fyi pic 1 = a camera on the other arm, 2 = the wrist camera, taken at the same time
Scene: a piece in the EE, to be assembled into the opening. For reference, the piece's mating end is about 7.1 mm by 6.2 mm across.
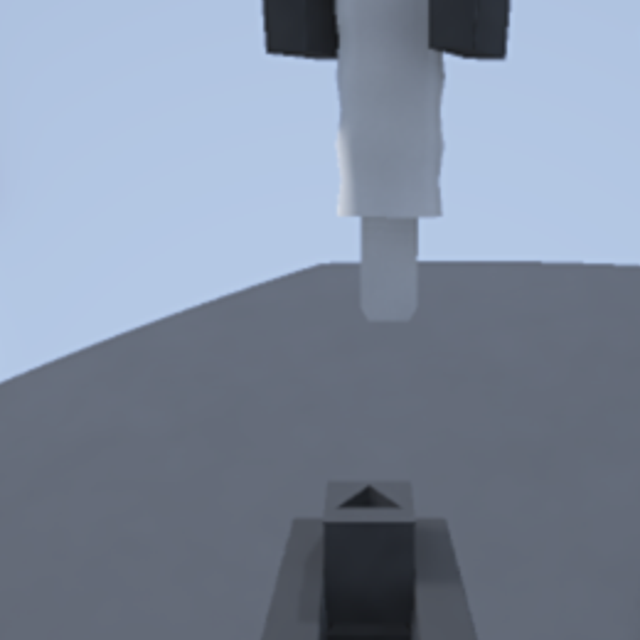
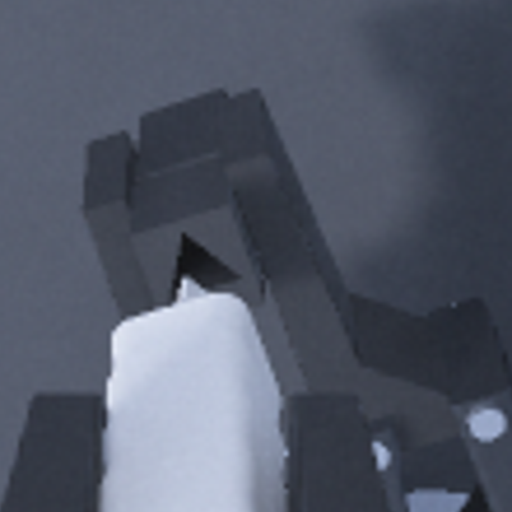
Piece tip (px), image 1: (388, 318)
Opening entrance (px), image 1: (369, 500)
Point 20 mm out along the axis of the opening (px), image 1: (369, 353)
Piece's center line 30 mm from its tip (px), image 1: (389, 87)
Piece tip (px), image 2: (197, 303)
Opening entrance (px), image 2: (198, 270)
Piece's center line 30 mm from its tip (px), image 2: (196, 468)
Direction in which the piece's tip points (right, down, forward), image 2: [0.01, -0.56, 0.83]
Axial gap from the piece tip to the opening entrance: 22.9 mm
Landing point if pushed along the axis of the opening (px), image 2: (198, 209)
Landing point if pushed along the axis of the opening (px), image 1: (387, 479)
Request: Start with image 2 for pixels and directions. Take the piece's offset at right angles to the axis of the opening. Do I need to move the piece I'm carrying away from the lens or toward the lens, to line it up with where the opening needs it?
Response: I need to move it away from the lens.
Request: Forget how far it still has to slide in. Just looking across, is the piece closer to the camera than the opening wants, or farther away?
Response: closer
